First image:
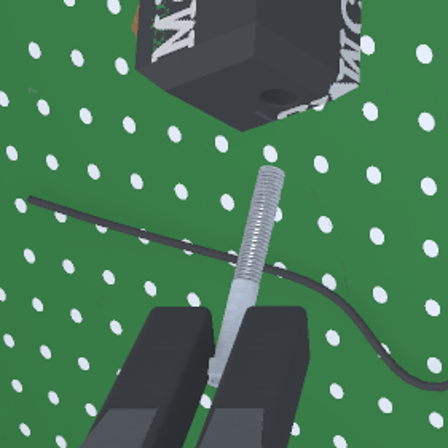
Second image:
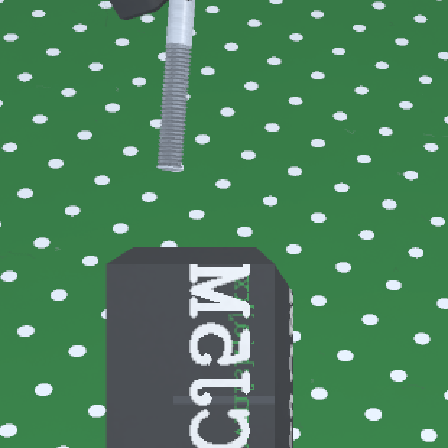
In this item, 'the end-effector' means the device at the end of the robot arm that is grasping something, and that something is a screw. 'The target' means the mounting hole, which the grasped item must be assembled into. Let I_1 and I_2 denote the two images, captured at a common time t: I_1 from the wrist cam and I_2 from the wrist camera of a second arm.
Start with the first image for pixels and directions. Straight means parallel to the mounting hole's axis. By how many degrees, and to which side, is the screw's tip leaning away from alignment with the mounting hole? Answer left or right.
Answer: 10 degrees, right
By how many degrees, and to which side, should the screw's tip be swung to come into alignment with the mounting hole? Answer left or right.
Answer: 10 degrees, left
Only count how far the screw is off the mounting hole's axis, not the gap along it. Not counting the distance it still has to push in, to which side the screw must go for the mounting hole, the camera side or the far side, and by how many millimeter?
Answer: To the far side, 2.7 mm.
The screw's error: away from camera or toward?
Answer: Toward the camera.
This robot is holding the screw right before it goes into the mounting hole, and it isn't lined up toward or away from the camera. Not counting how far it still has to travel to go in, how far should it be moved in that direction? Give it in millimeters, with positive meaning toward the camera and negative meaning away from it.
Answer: -2.7 mm
